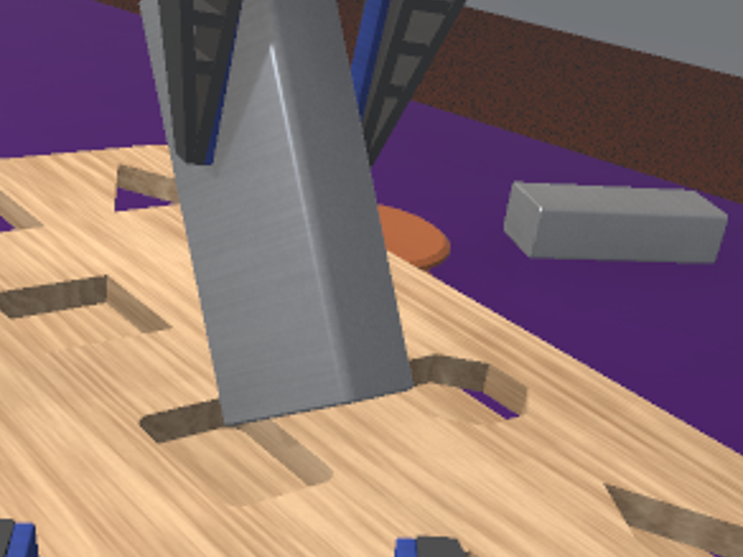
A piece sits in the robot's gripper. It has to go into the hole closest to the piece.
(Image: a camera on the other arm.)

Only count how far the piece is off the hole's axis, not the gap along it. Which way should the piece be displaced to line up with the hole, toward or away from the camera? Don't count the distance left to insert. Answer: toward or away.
toward

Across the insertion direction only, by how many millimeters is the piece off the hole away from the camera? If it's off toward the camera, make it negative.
+1 mm

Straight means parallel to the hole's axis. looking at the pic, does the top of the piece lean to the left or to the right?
left

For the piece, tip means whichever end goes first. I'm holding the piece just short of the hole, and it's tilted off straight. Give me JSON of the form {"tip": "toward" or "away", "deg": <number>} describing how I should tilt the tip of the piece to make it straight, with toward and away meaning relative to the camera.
{"tip": "away", "deg": 28}

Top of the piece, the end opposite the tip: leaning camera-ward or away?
Away

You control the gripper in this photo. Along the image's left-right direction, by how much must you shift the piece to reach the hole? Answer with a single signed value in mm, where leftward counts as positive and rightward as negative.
+12 mm
